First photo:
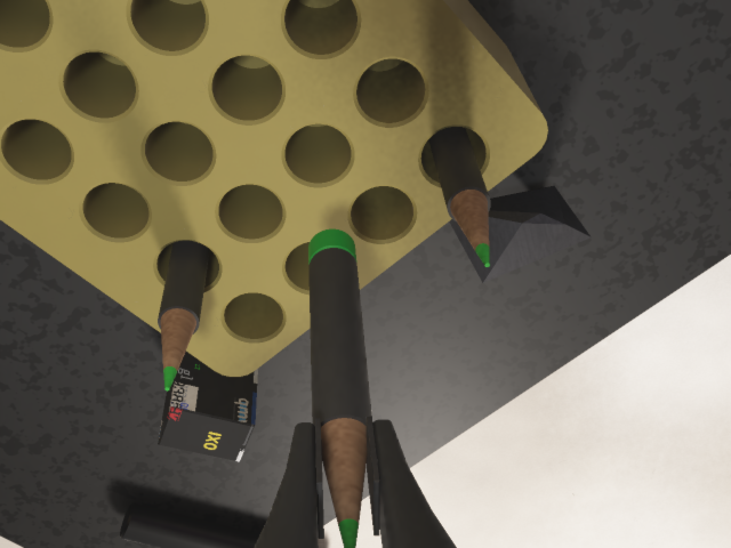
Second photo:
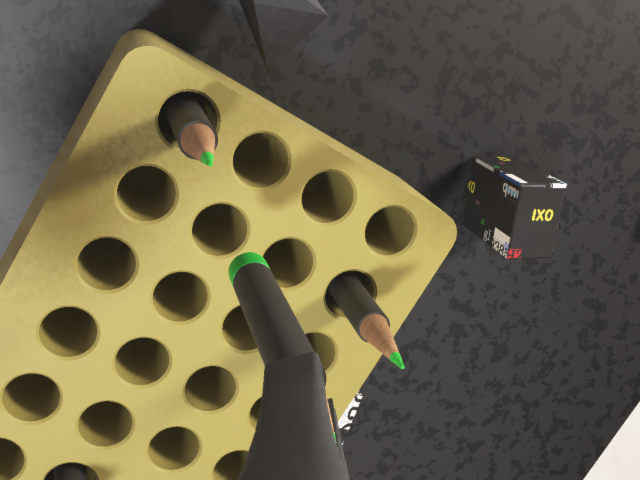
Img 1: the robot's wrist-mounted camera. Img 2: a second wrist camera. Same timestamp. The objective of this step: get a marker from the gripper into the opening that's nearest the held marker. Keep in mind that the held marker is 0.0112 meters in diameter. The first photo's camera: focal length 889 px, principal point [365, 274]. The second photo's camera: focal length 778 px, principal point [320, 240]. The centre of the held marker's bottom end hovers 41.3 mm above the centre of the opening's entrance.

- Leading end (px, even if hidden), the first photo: [331, 246]
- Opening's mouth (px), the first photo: [318, 155]
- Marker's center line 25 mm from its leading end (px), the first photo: [335, 310]
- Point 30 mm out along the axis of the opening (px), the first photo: [320, 212]
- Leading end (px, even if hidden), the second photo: [247, 269]
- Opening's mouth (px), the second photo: [220, 230]
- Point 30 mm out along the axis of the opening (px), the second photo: [234, 264]
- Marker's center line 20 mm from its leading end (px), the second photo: [261, 298]
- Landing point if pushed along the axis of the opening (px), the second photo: [225, 222]
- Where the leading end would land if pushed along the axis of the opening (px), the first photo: [326, 164]

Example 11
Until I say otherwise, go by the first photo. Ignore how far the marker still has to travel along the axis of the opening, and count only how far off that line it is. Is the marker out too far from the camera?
Yes

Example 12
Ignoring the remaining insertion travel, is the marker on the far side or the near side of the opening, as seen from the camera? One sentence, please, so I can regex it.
It is on the far side.

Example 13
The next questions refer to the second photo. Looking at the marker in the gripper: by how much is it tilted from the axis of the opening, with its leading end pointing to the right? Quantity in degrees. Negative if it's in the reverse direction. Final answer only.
0

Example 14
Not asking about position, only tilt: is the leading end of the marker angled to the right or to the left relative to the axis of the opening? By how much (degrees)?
0°
